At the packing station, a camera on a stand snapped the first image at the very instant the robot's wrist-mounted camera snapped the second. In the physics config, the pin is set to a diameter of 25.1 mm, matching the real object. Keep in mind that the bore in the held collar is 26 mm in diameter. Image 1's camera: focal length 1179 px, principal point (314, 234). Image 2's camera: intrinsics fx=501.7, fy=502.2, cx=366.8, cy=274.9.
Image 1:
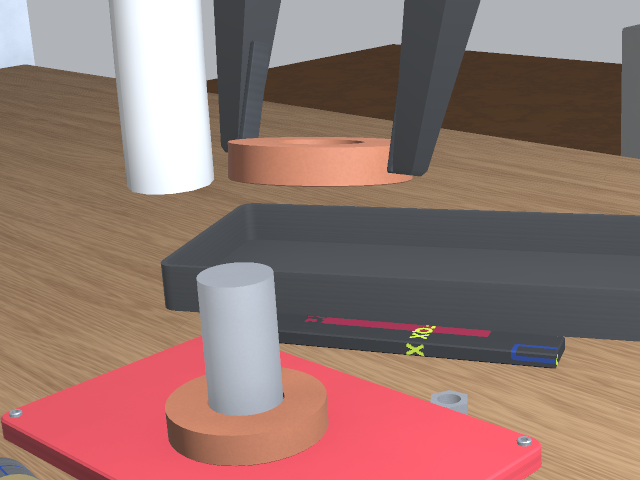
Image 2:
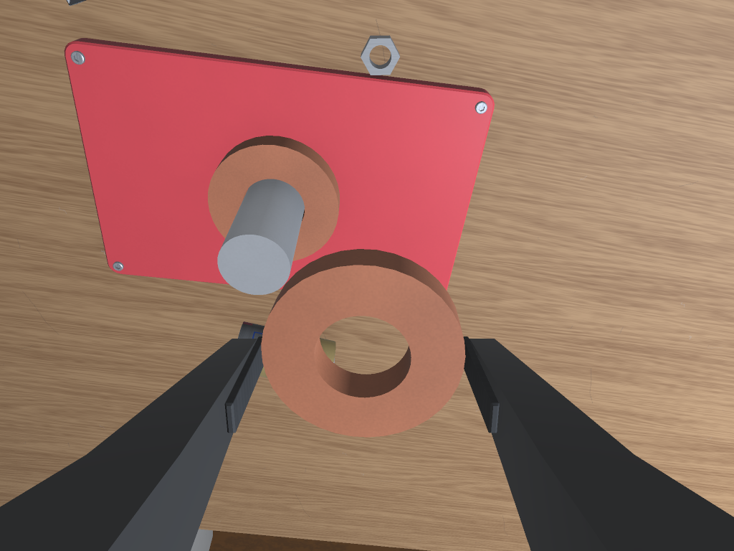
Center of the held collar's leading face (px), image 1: (320, 178)
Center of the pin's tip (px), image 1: (234, 274)
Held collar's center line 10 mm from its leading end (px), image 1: (320, 144)
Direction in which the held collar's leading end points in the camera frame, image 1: [0.00, 0.99, 0.13]
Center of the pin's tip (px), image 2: (254, 266)
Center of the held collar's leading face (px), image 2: (364, 336)
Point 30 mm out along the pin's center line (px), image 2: (235, 321)
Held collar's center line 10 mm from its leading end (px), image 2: (362, 356)
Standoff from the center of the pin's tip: 36.5 mm
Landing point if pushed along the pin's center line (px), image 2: (365, 266)
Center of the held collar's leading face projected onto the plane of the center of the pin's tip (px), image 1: (327, 294)
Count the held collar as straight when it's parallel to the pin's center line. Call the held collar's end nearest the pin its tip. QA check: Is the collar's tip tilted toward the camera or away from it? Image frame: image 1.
The tip is tilted 9° toward the camera.
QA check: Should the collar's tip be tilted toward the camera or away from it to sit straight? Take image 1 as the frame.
The tip should be tilted 9° away from the camera.
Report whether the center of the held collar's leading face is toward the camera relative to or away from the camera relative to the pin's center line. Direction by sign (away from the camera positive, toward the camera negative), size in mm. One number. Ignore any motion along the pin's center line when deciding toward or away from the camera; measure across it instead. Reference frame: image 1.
-25.6
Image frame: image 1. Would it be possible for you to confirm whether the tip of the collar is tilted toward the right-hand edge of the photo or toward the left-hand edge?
It is tilted toward the left-hand edge.
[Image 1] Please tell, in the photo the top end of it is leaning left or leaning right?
right
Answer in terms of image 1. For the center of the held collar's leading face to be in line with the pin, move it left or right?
Left
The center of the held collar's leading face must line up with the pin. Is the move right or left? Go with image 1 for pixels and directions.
Left
